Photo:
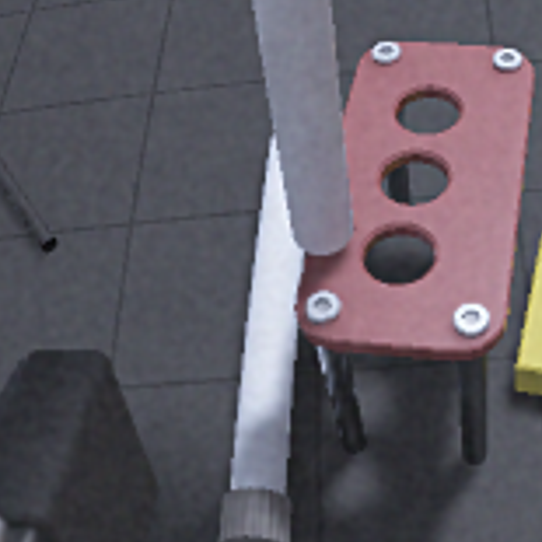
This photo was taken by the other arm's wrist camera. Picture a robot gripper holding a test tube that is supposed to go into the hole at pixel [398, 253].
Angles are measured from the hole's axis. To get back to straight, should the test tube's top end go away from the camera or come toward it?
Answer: Toward
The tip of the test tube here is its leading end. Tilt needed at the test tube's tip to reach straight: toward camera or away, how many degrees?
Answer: Away, 3°
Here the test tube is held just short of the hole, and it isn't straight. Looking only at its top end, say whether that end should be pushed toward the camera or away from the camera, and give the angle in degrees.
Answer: Toward the camera, 3°
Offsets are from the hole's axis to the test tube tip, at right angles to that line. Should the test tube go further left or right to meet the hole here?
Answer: right
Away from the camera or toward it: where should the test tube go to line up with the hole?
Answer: Toward it
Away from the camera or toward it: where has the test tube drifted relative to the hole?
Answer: Away from it
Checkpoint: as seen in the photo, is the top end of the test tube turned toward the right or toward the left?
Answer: right
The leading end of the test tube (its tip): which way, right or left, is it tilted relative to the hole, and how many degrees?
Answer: Left, 2°
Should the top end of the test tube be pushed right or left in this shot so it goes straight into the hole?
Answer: Left.
